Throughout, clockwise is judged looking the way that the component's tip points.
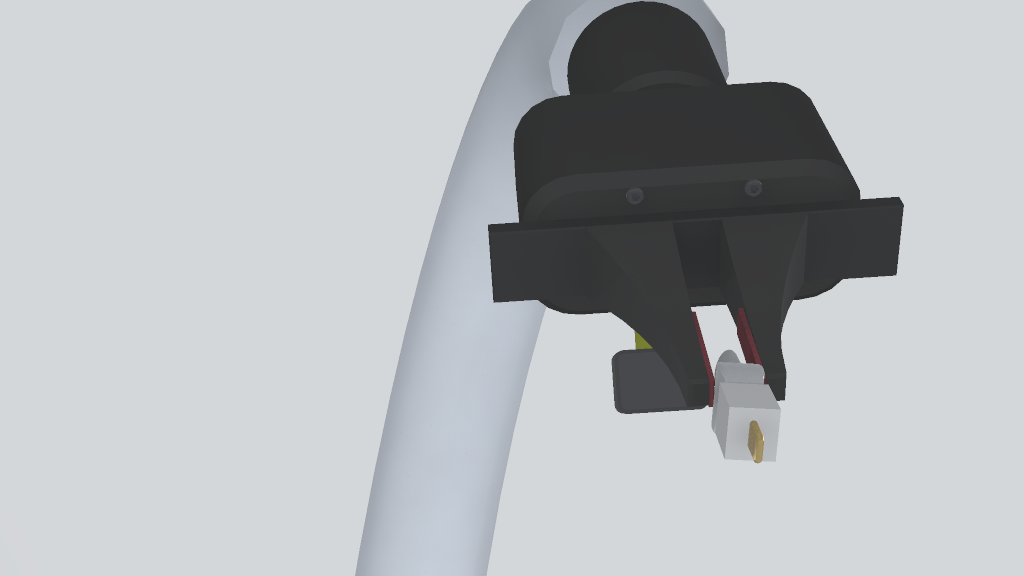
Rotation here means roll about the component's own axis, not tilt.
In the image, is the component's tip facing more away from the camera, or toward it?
Toward
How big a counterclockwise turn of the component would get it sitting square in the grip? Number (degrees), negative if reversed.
-6.4
